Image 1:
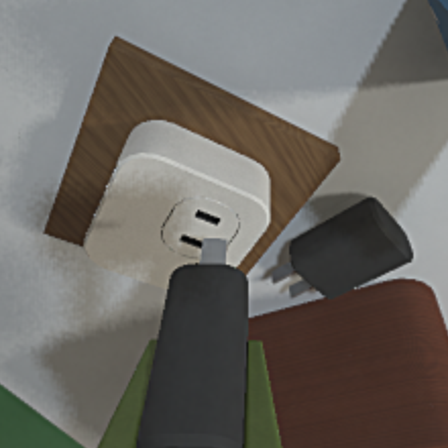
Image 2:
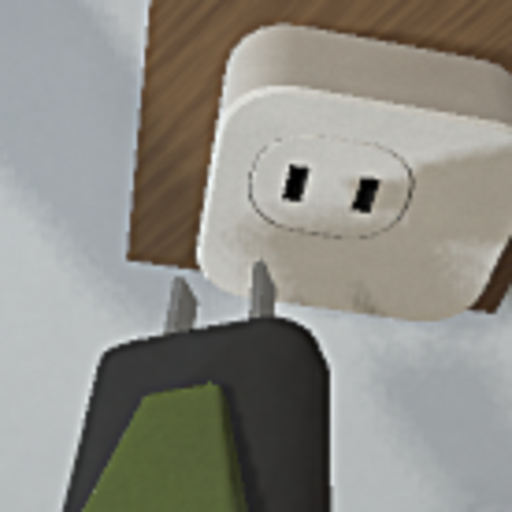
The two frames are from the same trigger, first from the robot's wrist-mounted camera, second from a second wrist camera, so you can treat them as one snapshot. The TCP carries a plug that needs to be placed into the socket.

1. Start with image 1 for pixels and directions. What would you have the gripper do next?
Twist the plug 27.8 degrees clockwise, as seen from its back end. Move the plug 6.0 mm to the left and 15.6 mm away from the viewer. Then slide it straight in.
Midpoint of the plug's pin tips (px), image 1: (216, 256)
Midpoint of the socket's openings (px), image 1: (199, 230)
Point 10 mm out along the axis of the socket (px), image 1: (196, 251)
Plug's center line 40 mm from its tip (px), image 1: (201, 397)
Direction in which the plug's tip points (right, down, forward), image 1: [0.00, -0.65, 0.76]
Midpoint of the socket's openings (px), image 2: (331, 189)
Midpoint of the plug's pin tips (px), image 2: (225, 280)
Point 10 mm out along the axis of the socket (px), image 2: (331, 229)
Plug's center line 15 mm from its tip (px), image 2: (215, 362)
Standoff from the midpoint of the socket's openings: 25.1 mm
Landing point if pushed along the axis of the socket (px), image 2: (238, 172)
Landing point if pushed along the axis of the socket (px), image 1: (222, 197)
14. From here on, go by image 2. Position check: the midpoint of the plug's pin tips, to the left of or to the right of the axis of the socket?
Left
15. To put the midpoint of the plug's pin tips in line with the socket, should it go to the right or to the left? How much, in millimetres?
Right, 16.4 mm
